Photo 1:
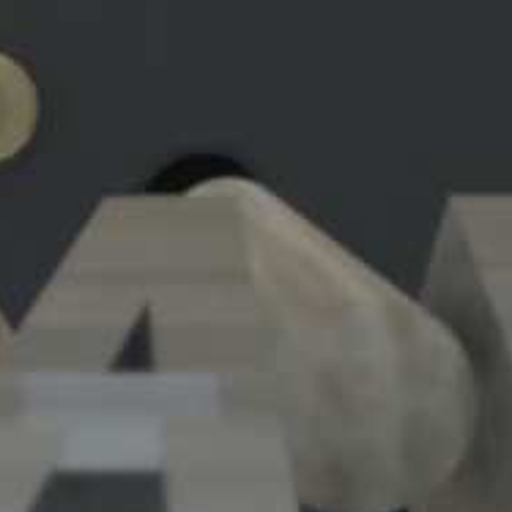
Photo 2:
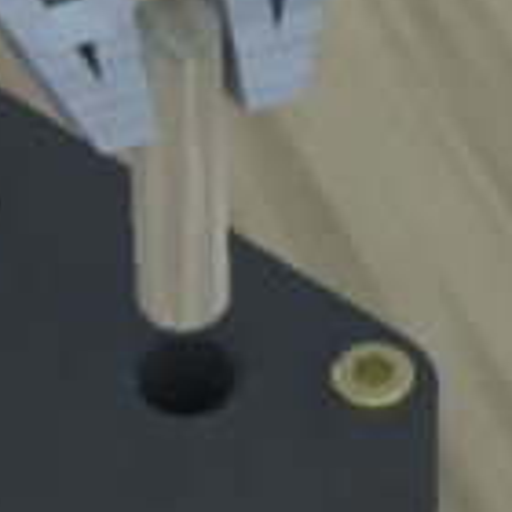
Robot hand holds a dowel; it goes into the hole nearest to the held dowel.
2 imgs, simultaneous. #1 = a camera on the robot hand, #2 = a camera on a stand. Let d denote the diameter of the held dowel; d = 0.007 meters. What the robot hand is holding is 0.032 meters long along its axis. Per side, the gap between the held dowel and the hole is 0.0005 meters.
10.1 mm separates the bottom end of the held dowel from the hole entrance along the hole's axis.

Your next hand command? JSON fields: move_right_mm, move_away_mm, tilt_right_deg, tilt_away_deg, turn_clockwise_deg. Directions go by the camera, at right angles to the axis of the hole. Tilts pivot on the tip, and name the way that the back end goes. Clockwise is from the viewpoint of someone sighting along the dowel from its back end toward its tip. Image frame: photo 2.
{"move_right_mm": 0.0, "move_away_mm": 0.2, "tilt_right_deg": 0, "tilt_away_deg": 0, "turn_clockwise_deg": 0}
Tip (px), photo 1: [226, 244]
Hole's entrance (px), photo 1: [204, 220]
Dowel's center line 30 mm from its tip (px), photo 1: [347, 389]
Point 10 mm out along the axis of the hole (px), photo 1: [226, 247]
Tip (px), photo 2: [183, 295]
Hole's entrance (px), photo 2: [185, 370]
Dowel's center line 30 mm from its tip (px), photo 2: [174, 49]
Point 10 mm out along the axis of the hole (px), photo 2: [182, 293]
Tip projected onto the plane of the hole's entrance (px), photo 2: [186, 372]
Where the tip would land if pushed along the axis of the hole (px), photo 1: [205, 218]
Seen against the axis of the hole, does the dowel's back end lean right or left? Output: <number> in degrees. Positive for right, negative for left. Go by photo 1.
0
